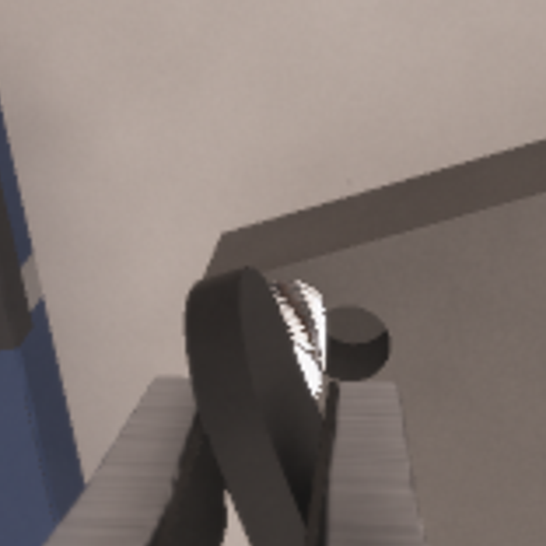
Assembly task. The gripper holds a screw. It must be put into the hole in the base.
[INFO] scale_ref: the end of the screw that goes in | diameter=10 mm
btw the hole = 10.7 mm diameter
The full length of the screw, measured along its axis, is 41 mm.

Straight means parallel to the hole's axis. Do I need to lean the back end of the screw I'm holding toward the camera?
Yes.

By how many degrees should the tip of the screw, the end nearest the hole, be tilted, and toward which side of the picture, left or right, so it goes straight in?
2° to the right

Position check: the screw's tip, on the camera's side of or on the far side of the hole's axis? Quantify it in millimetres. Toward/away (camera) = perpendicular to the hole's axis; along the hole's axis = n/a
camera's side, 4 mm

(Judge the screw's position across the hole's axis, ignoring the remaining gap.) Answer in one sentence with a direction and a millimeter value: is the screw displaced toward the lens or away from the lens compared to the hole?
It is displaced 4 mm toward the lens.
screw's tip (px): (288, 314)
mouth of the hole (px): (349, 344)
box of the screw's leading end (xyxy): [250, 279, 325, 348]
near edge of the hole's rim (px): (356, 306)
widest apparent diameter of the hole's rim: 83 px
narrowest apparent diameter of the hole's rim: 75 px
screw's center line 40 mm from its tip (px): (263, 494)
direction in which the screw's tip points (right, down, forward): [0.07, -0.35, 0.93]
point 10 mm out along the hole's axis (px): (344, 379)
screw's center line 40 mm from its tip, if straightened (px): (248, 479)
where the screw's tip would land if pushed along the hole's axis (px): (289, 306)
